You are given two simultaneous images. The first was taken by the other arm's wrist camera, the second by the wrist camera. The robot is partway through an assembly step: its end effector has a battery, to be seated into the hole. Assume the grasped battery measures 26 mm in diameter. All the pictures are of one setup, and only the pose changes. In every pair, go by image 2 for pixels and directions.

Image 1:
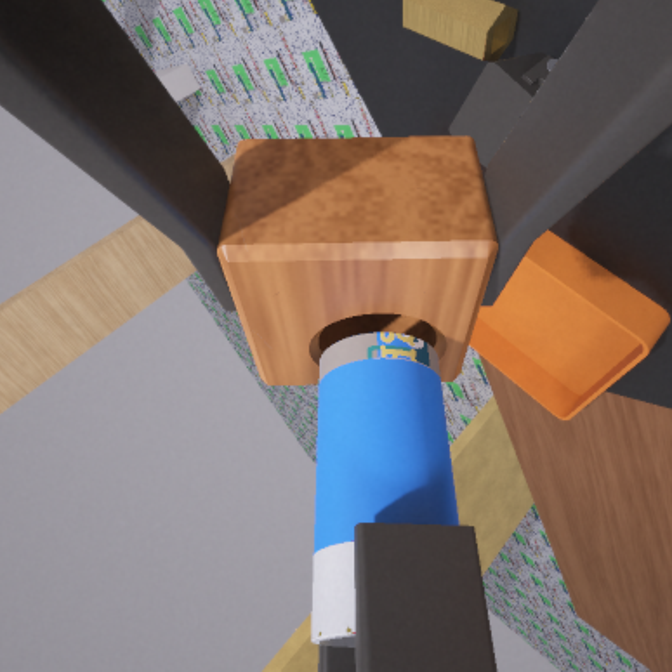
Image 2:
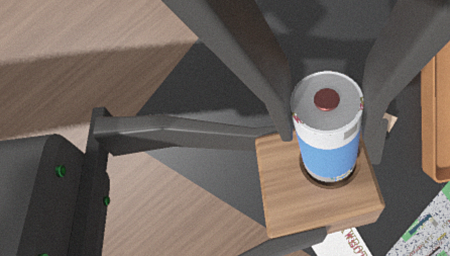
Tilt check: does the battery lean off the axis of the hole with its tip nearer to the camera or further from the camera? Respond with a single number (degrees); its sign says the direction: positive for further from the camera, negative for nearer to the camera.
0
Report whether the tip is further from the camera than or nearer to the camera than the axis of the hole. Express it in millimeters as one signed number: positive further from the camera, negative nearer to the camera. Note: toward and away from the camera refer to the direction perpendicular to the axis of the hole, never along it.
0.0
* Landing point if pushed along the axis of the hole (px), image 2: [329, 158]

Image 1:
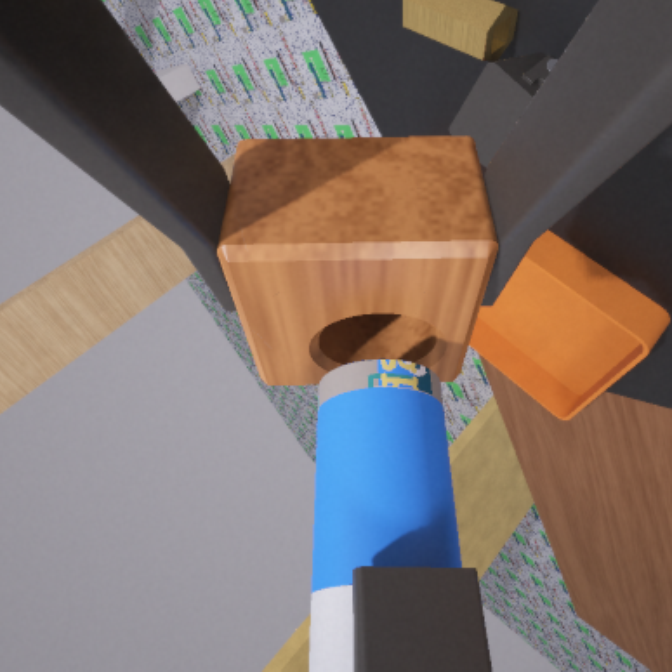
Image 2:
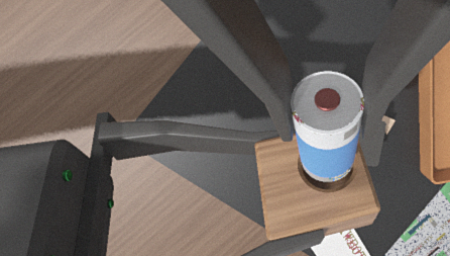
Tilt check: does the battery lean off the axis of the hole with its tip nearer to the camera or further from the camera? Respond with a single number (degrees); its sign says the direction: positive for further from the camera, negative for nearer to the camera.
0
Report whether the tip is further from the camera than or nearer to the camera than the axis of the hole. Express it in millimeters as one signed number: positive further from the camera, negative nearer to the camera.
0.0
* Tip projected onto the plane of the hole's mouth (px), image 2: [327, 162]

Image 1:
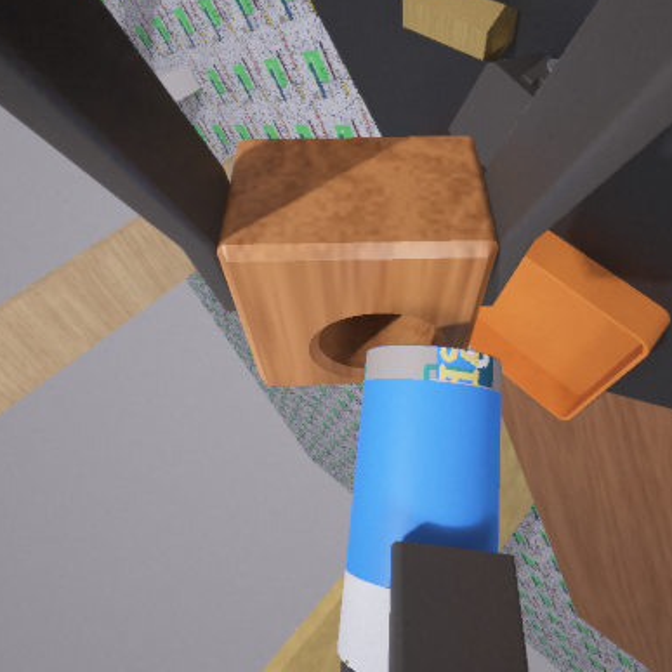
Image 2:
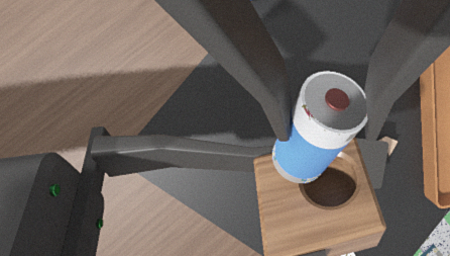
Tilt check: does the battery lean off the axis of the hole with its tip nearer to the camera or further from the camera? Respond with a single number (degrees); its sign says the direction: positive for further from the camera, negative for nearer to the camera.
5
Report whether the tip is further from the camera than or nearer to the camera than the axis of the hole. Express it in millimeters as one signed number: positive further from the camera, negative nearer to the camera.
8.5
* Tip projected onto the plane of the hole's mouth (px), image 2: [300, 164]

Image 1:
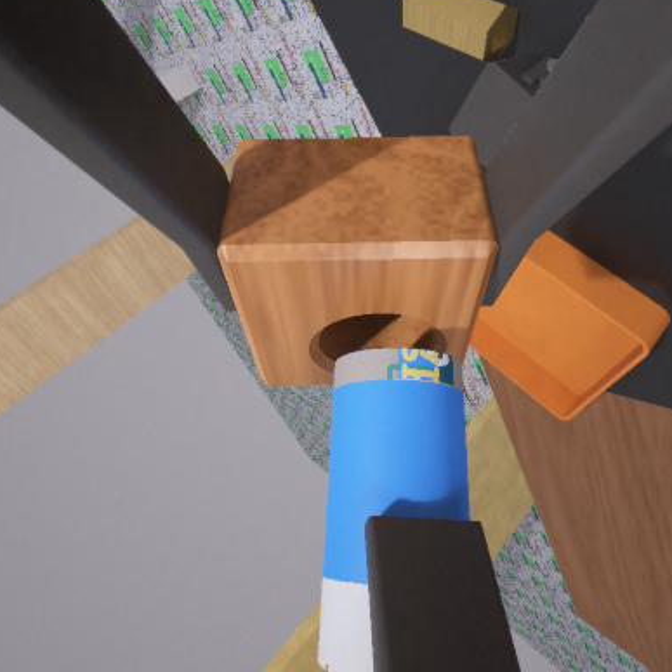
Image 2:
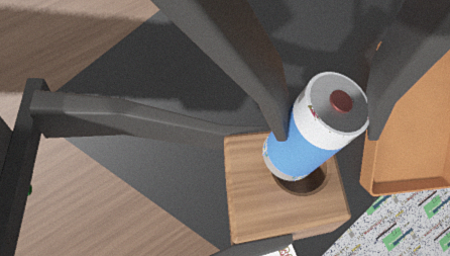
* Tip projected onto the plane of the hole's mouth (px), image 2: [287, 159]

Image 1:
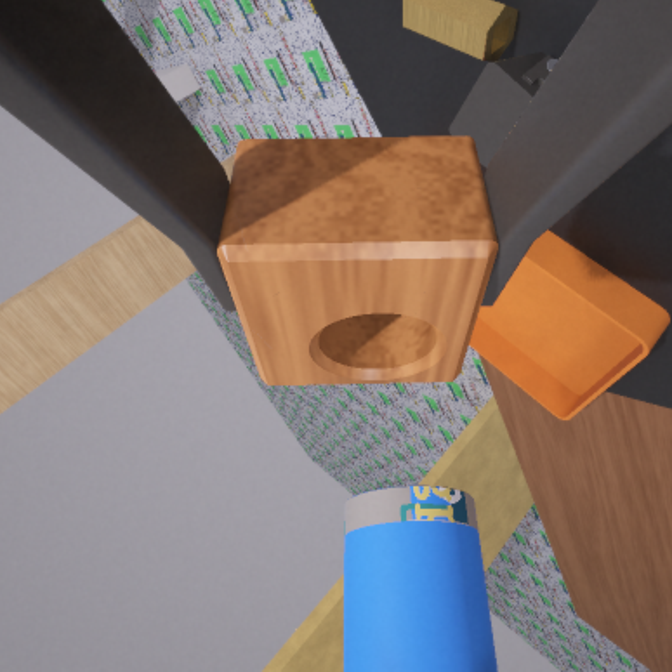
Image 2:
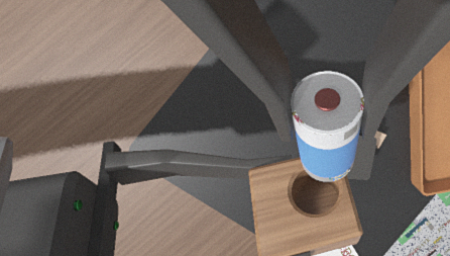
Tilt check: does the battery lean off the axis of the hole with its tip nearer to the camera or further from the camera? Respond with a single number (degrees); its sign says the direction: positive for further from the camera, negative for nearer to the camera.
0
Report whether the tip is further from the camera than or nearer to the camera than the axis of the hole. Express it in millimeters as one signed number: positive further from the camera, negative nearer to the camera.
6.6
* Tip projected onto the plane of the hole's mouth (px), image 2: [327, 176]
